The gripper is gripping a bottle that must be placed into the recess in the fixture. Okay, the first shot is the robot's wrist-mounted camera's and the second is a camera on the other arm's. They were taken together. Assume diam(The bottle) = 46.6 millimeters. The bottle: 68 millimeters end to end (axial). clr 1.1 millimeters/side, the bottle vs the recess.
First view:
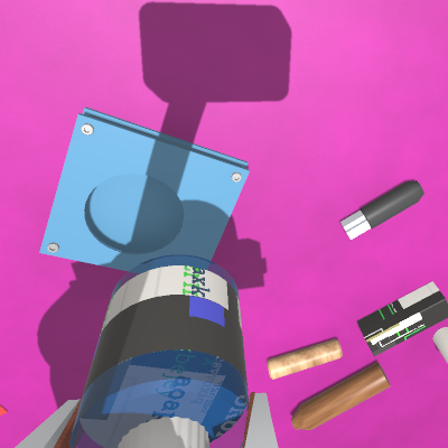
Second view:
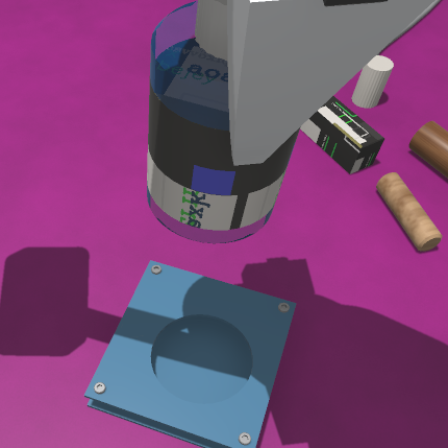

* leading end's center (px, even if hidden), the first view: (177, 300)
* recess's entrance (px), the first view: (135, 215)
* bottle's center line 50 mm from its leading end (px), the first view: (166, 424)
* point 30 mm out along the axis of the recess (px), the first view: (125, 247)
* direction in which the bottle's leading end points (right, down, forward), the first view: [-0.23, -0.45, 0.86]
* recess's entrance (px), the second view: (201, 356)
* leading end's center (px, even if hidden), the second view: (209, 199)
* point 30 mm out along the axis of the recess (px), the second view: (207, 322)
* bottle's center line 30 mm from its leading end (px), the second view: (222, 125)
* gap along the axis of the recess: 73.0 mm
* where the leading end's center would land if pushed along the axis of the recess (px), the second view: (194, 312)
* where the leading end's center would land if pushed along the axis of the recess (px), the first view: (186, 210)
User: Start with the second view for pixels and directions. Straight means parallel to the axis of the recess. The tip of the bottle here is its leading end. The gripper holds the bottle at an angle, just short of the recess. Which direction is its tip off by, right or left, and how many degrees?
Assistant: Left, 2 degrees
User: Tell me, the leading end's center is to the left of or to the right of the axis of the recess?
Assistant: left
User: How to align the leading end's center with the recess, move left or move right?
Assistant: right
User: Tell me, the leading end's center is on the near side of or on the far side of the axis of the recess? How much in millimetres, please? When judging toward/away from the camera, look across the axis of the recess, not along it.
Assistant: far side, 25.0 mm
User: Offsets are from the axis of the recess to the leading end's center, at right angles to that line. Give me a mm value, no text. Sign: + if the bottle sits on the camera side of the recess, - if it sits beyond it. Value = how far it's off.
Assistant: -25.0
